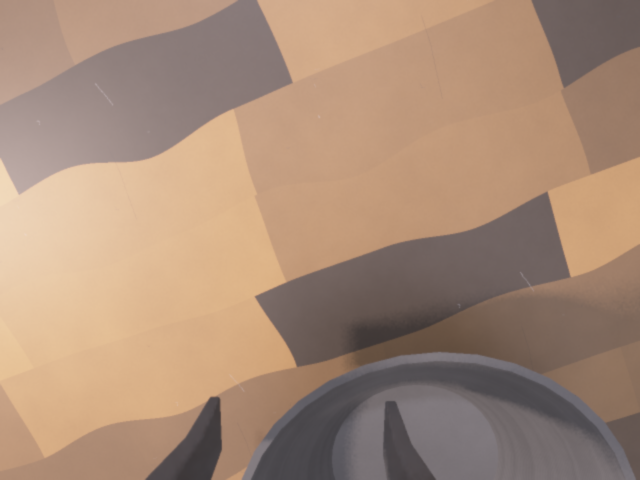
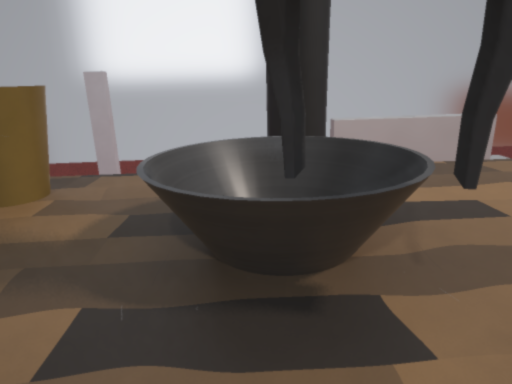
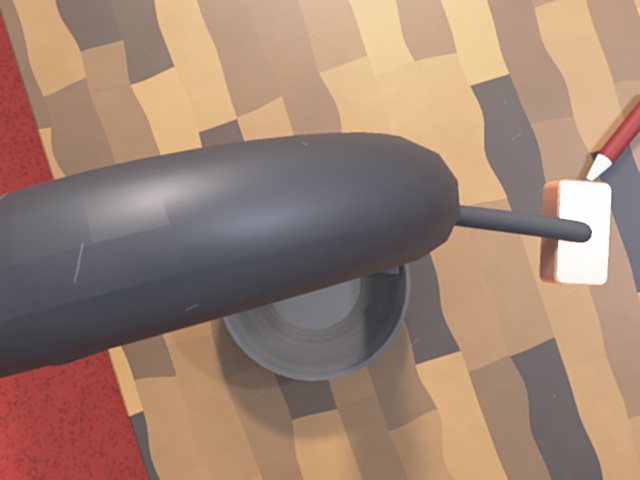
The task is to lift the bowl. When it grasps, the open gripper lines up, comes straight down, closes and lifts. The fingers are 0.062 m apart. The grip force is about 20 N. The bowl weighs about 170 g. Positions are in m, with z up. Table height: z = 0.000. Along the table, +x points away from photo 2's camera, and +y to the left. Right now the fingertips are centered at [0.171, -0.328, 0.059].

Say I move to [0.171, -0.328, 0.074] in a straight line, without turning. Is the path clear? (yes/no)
yes
